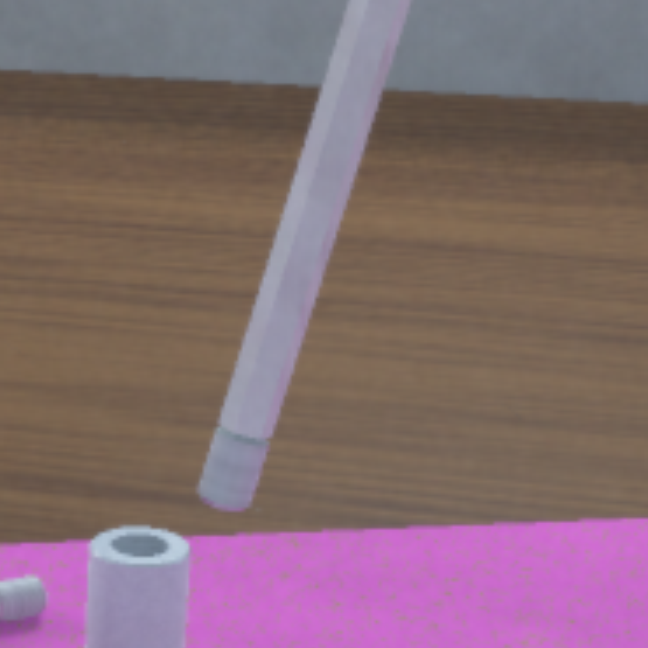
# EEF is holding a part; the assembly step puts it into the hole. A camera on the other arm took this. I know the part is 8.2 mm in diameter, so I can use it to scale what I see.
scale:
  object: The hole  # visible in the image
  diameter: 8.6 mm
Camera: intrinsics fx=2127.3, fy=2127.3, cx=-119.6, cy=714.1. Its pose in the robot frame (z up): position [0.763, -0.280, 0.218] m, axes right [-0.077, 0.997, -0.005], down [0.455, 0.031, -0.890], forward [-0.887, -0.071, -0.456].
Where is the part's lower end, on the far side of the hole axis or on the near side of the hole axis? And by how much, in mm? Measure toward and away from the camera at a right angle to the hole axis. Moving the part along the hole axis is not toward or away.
far side, 15 mm

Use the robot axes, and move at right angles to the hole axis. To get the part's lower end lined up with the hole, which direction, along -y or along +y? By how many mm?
-y, 13 mm

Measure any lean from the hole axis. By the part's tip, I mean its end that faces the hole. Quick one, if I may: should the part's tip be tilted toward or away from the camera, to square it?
Away

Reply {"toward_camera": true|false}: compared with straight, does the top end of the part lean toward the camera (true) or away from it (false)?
{"toward_camera": false}

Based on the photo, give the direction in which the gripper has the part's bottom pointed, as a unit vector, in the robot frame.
[0.11, -0.23, -0.97]

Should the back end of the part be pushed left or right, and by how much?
Left, 13°

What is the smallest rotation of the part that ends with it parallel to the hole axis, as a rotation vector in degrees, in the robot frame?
[14, 6, 0]
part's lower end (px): (221, 504)
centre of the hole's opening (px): (140, 545)
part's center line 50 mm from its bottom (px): (325, 174)
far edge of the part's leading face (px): (220, 499)
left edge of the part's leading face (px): (201, 498)
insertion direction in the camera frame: [0.00, 0.89, 0.46]
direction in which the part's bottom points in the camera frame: [-0.24, 0.90, 0.36]
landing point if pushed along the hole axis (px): (221, 510)
